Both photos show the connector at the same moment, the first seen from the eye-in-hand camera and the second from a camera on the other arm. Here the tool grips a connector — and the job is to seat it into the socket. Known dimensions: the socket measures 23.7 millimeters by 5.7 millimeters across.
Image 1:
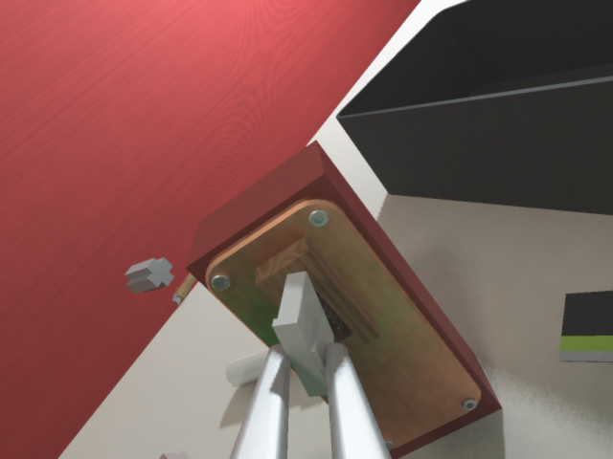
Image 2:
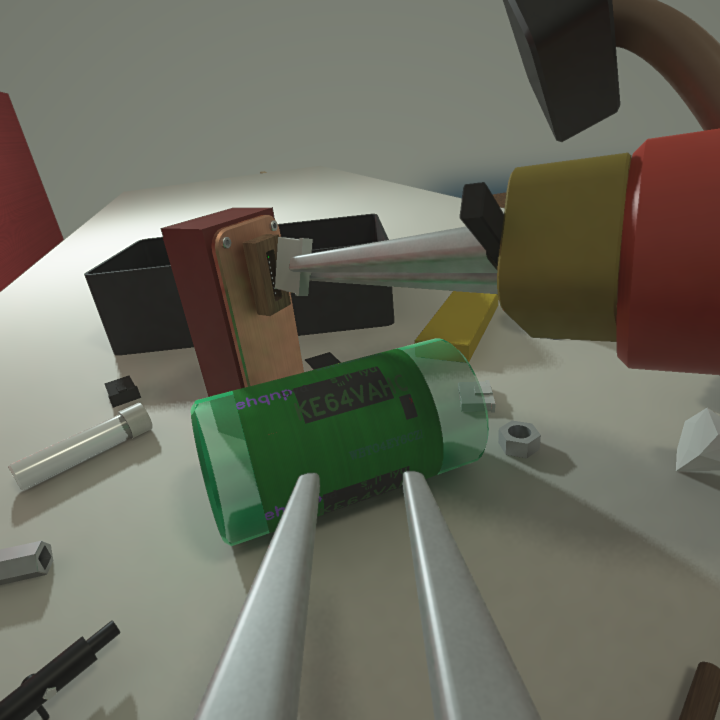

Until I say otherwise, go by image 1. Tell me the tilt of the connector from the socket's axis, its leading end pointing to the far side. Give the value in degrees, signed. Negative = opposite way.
-6

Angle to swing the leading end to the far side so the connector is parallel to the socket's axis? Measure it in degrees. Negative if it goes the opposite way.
6

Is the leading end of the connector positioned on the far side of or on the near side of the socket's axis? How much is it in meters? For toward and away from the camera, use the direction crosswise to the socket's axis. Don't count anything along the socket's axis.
0.0055 m to the near side

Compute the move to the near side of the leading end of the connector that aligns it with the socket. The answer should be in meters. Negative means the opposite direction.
-0.0055

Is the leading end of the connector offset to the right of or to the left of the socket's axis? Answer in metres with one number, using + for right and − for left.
-0.0022

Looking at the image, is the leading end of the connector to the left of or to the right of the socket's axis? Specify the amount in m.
0.0022 m left

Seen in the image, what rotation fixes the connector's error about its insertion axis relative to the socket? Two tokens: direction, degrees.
anticlockwise 17

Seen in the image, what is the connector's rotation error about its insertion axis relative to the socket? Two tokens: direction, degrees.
clockwise 17

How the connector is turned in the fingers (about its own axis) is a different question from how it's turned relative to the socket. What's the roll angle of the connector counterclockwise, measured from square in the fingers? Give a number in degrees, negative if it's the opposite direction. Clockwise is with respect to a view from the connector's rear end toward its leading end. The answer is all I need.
18

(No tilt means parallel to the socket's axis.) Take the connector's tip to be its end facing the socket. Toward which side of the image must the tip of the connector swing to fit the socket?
Left

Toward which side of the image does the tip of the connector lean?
Right
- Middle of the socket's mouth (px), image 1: [321, 311]
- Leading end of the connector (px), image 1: [311, 306]
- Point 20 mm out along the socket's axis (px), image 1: [328, 368]
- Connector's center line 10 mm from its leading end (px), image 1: [307, 337]
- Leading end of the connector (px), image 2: [280, 263]
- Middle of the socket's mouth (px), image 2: [274, 275]
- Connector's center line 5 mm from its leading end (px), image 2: [287, 264]
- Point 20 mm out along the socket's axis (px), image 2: [309, 278]
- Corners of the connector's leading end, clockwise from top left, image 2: [277, 236], [286, 237], [283, 288], [274, 288]
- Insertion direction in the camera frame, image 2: [-0.86, -0.15, 0.48]
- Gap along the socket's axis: 0.0042 m
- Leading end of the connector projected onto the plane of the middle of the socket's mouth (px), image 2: [273, 262]
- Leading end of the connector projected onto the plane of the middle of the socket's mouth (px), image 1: [310, 295]
